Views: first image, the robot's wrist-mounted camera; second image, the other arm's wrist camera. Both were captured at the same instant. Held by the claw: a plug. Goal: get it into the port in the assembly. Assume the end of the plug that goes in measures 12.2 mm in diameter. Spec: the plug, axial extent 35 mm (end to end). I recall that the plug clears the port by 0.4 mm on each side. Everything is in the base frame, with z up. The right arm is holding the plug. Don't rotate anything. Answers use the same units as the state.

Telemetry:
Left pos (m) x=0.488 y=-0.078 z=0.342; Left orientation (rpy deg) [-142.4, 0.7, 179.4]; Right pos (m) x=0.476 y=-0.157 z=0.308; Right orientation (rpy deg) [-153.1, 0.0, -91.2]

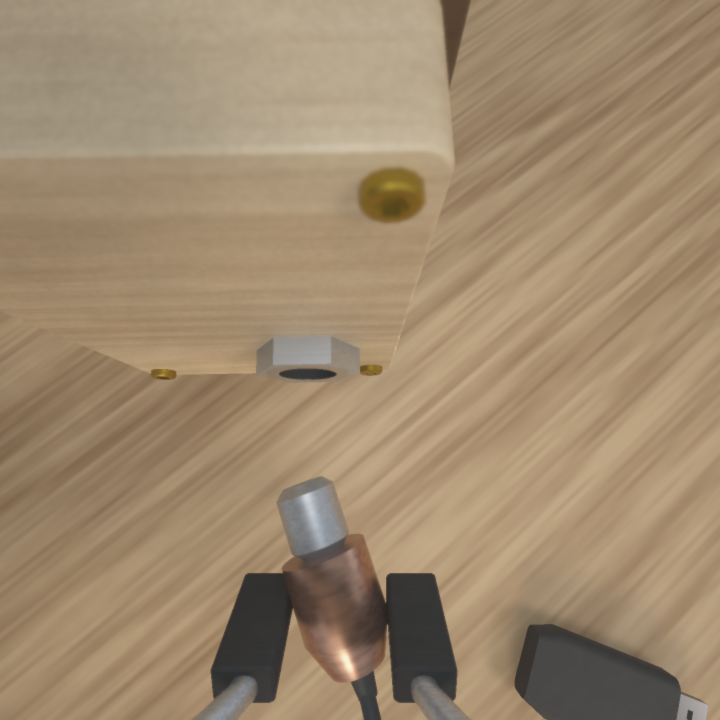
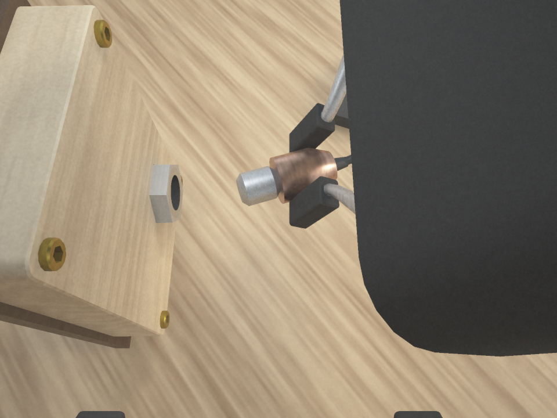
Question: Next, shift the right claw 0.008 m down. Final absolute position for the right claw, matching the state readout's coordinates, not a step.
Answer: x=0.476 y=-0.157 z=0.300

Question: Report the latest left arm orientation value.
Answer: [-142.4, 0.7, 179.4]
